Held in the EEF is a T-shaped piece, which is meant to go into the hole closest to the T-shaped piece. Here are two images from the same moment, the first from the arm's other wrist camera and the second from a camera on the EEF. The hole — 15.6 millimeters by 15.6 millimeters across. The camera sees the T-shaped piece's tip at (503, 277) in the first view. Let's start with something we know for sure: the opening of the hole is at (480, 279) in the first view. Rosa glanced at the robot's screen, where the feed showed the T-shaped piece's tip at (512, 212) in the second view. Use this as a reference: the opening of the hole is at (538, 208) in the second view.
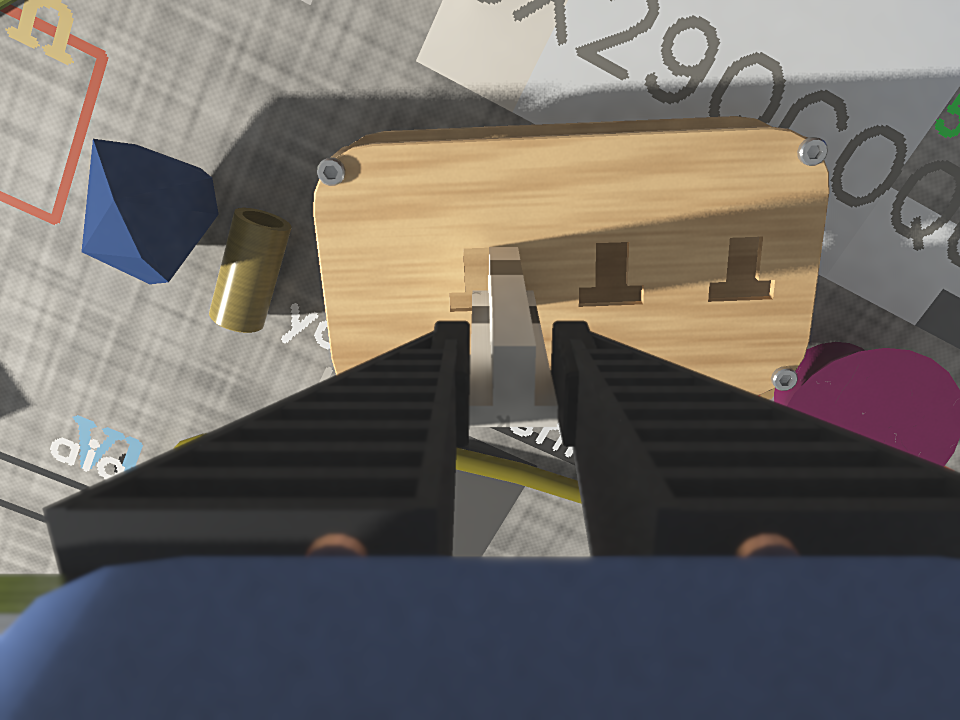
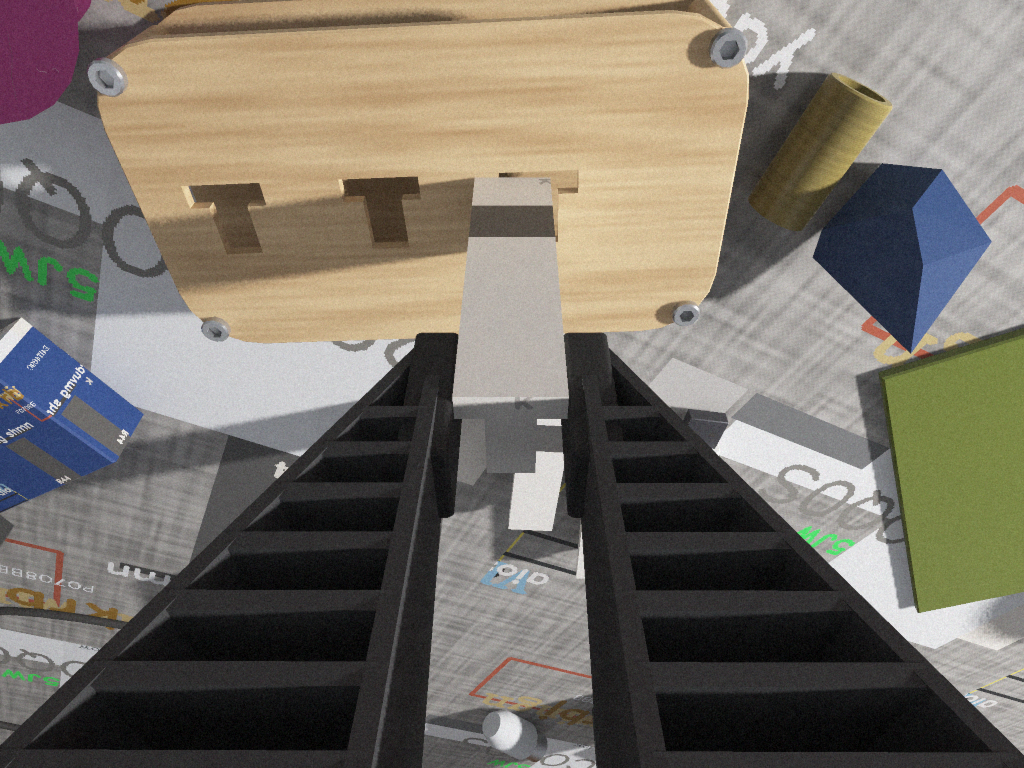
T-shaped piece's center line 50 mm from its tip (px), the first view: (511, 359)
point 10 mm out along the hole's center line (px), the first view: (481, 292)
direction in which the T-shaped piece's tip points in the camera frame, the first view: [0.00, -0.39, 0.92]
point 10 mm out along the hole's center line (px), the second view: (540, 233)
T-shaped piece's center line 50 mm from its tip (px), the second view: (511, 377)
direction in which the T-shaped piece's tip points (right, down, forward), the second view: [0.00, -0.67, 0.74]
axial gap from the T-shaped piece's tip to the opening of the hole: 0.1 mm
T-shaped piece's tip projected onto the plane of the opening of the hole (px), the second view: (512, 211)
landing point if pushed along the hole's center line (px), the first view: (503, 276)

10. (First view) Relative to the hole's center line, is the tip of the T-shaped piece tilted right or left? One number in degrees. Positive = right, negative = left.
0
